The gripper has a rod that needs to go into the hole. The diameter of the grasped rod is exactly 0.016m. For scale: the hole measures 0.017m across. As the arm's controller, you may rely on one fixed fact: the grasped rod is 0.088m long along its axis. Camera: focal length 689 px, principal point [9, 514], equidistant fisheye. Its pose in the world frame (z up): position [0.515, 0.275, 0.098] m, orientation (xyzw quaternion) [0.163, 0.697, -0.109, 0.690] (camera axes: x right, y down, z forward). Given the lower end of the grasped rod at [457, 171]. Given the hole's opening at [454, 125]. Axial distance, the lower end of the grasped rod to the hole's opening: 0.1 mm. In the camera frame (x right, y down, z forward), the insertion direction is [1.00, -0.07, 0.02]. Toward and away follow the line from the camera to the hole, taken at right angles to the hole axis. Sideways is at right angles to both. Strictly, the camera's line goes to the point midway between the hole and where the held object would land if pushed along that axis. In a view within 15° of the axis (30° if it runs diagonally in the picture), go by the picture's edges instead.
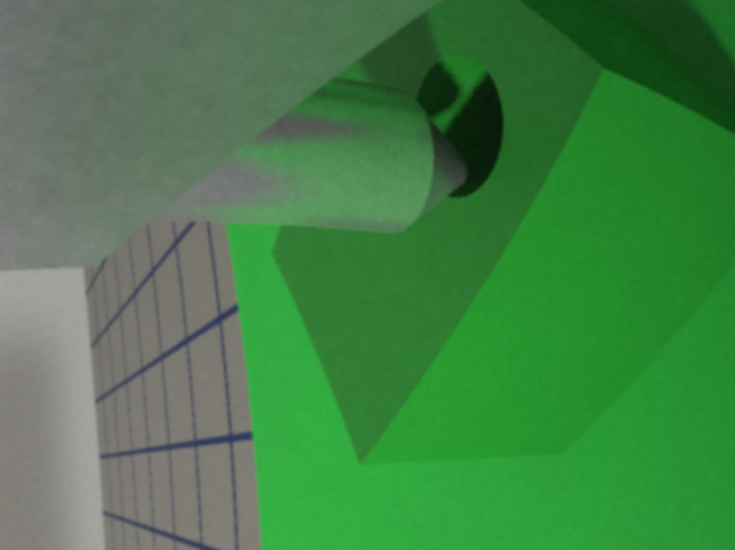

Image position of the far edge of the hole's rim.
[413, 119]
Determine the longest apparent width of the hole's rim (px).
144
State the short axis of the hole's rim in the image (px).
90
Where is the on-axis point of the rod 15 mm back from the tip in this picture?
[346, 154]
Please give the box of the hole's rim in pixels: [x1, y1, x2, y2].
[413, 54, 503, 197]
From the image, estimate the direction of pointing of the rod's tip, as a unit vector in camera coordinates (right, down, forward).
[1.00, -0.07, 0.02]
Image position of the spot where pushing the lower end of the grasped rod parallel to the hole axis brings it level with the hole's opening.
[458, 171]
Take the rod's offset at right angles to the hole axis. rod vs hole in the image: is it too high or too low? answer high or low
low
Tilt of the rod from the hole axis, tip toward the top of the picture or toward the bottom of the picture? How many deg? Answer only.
0°
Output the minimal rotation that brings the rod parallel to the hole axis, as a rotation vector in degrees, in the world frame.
[0, 0, 0]
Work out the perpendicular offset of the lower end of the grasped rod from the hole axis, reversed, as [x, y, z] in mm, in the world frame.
[-3.5, -4.1, 0.0]
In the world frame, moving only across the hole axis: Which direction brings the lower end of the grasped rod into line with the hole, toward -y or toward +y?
-y
